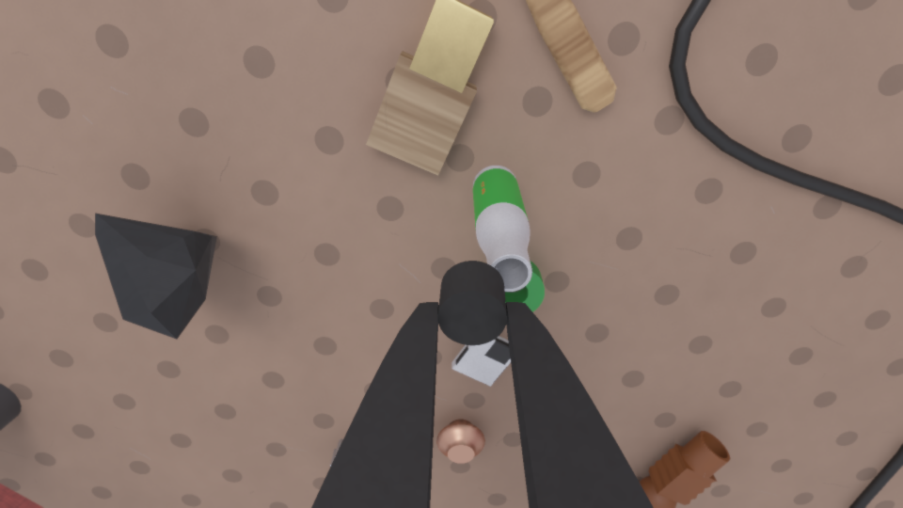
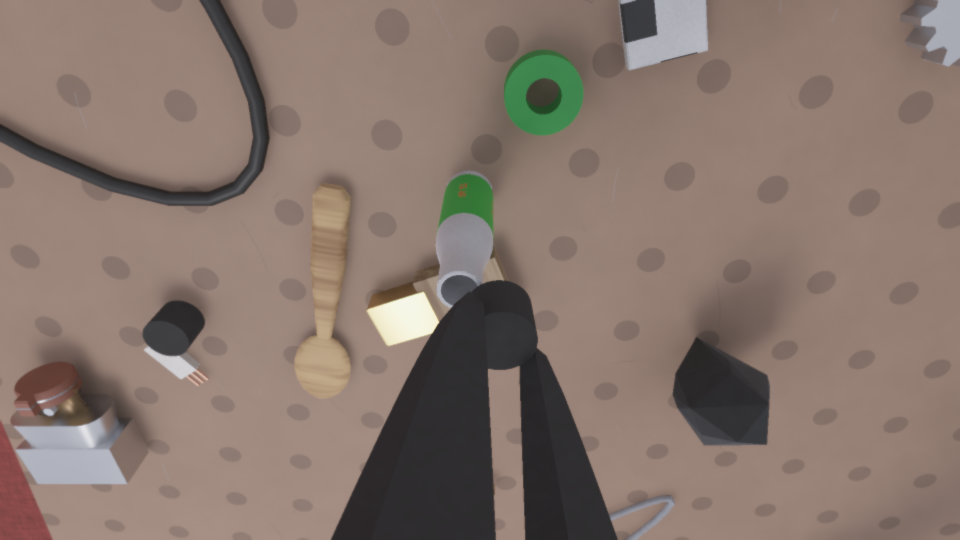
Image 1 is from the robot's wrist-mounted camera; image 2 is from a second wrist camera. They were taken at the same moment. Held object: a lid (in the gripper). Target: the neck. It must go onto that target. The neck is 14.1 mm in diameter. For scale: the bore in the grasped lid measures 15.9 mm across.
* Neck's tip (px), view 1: (510, 273)
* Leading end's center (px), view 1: (472, 286)
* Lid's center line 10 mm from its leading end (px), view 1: (472, 305)
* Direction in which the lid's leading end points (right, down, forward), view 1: [0.03, -0.51, 0.86]
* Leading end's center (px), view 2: (498, 307)
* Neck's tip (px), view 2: (459, 291)
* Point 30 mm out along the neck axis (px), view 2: (453, 355)
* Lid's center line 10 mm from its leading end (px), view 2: (500, 327)
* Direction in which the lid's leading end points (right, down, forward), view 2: [-0.03, -0.51, 0.86]
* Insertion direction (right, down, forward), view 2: [0.01, -0.51, 0.86]
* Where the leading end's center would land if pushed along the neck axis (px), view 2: (498, 306)
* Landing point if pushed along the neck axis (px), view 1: (472, 285)
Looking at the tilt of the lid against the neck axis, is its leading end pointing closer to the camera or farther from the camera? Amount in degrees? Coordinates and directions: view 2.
0°
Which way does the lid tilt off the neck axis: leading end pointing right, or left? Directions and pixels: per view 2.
Left
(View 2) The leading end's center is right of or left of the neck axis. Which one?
Right
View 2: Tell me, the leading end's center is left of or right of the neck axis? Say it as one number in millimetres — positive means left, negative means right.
-11.8
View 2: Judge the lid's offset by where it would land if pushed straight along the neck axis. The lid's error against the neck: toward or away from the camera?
Away
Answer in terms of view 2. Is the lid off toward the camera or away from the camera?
away from the camera
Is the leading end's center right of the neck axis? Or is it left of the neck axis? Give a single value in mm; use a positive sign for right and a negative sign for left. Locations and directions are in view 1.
-12.5
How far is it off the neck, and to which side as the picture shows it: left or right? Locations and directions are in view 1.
12.5 mm to the left
